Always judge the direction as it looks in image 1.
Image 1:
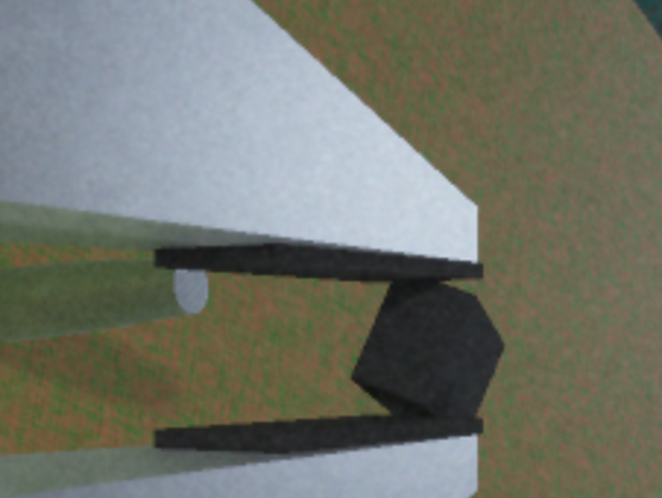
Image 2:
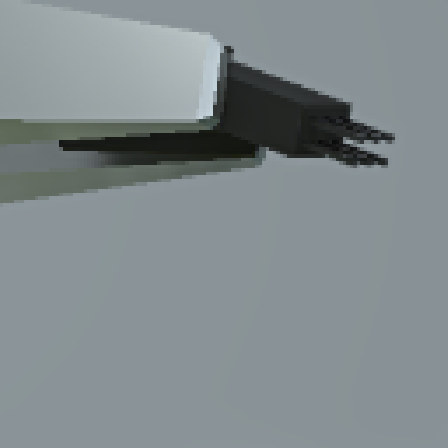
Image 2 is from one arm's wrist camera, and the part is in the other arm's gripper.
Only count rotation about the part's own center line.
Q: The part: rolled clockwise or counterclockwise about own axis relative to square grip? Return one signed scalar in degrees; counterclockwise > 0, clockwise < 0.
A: -21
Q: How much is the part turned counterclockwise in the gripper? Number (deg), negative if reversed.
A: -21
